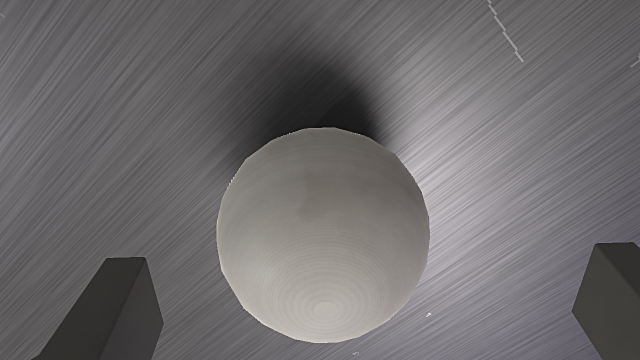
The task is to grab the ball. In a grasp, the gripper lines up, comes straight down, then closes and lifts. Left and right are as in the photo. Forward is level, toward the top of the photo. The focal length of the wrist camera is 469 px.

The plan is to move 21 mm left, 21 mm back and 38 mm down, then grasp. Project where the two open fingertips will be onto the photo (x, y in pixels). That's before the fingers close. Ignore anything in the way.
(135, 256) and (436, 247)

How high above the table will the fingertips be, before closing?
42 mm

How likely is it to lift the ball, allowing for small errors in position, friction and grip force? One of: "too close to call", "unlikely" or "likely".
likely

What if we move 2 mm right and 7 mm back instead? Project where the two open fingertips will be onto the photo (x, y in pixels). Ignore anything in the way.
(169, 315) and (581, 303)
